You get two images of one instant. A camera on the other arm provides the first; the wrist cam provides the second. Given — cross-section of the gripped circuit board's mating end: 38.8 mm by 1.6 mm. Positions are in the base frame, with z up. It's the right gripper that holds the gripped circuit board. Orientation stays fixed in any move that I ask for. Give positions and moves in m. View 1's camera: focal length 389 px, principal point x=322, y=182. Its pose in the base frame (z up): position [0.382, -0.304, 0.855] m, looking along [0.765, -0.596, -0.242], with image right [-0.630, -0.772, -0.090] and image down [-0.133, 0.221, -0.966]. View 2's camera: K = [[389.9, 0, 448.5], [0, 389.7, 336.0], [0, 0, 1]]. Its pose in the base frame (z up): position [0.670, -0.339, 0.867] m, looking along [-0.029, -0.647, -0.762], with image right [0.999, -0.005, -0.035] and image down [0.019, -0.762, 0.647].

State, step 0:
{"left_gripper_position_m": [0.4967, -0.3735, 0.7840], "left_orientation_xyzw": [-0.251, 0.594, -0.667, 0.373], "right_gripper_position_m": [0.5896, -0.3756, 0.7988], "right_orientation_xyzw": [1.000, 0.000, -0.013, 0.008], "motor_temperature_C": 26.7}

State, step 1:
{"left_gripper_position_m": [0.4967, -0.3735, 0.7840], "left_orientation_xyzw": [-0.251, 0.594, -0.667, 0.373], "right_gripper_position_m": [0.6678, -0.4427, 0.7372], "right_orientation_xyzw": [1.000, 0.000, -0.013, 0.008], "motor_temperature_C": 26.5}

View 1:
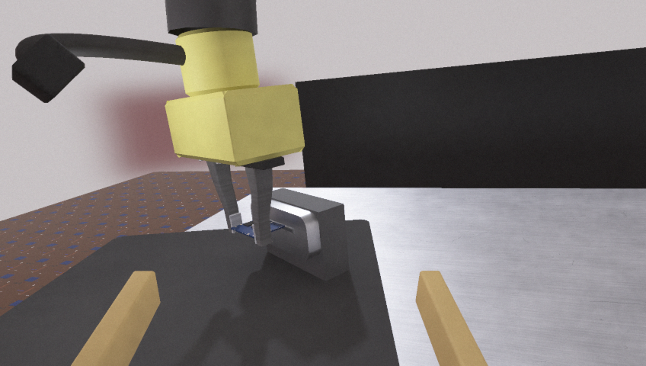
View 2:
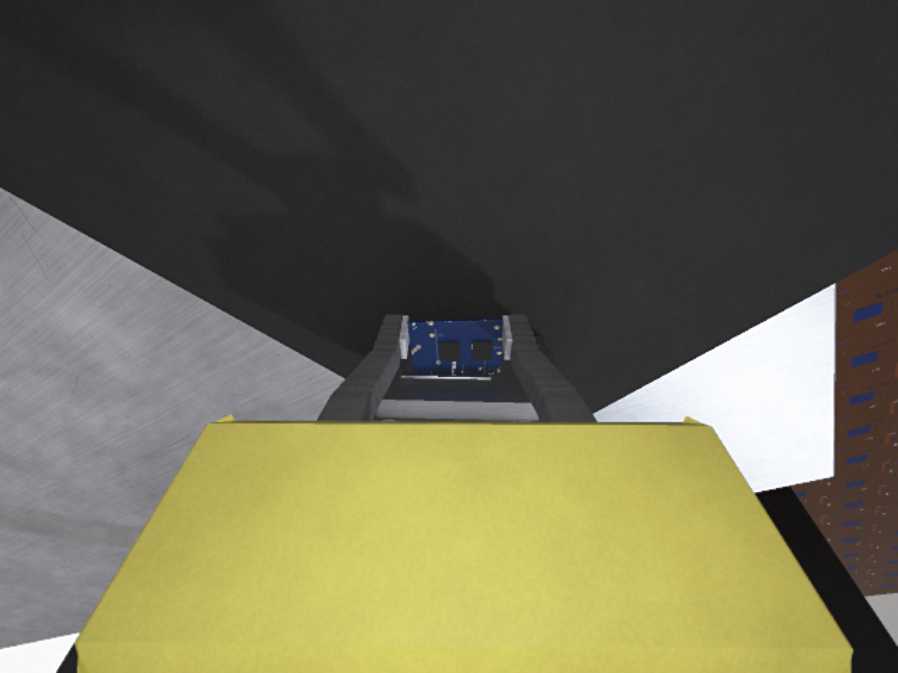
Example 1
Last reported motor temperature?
26.5 C
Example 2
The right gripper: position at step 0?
[0.5896, -0.3756, 0.7988]
